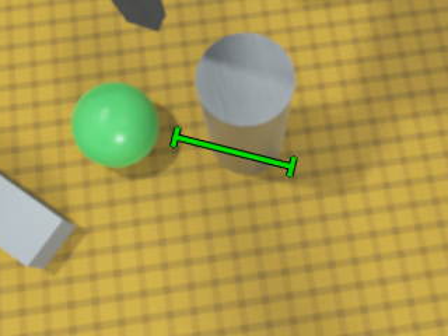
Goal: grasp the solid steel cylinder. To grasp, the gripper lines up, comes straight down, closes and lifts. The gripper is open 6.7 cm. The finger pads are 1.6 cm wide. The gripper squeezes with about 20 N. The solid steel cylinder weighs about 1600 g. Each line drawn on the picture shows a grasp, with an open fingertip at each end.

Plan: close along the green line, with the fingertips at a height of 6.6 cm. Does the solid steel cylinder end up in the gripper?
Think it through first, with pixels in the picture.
Open fingertips: (175, 137) and (291, 166)
Way in: clear.
The fingers overlap it by 4.6 cm from their tips.
They meet a corner or a slope.
That's too steep for friction to hold.
Answer: No
